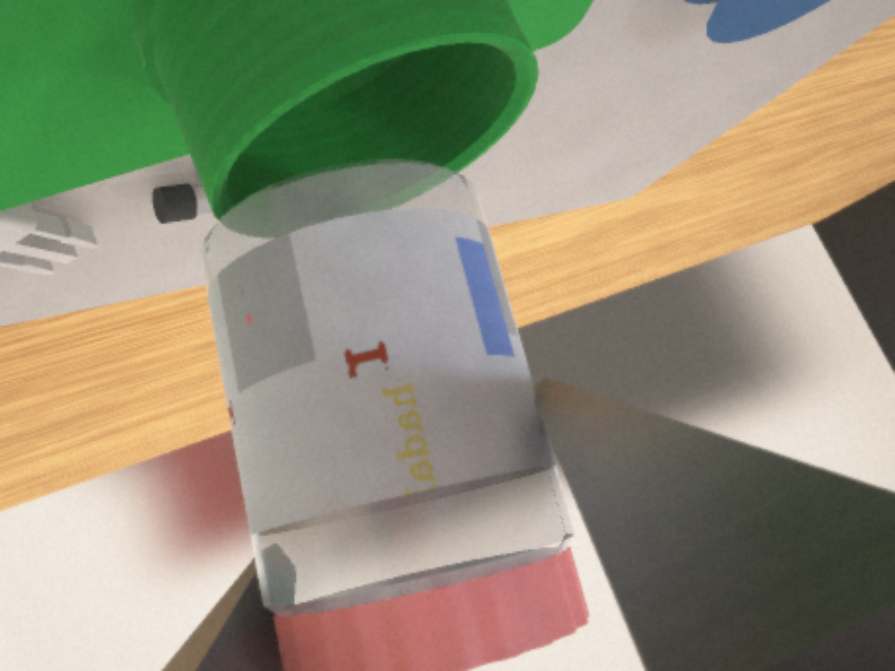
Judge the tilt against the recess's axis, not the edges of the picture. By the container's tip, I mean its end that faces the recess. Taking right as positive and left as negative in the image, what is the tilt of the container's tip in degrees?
9.1°

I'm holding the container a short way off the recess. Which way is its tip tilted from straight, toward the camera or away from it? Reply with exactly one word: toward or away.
away

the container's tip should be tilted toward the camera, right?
yes

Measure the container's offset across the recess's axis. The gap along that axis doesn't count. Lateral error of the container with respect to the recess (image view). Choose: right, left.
Left

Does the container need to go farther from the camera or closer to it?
Closer to the camera, by 9 mm.
